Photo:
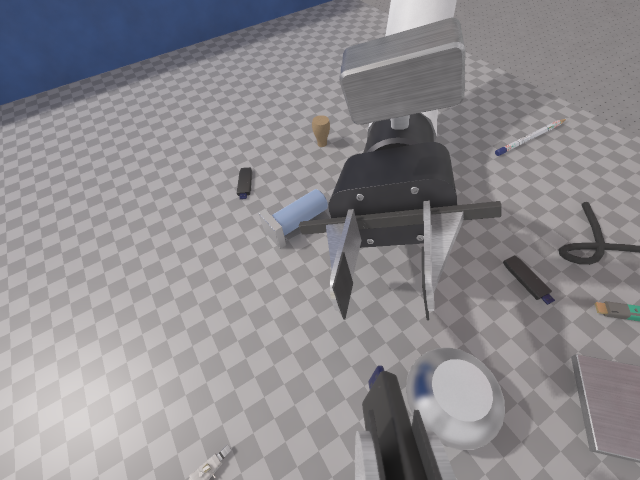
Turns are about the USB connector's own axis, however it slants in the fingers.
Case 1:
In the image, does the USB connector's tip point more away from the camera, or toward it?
away

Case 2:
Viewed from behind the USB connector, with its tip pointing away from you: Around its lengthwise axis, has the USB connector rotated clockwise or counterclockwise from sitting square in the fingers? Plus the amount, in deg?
clockwise, 24 degrees
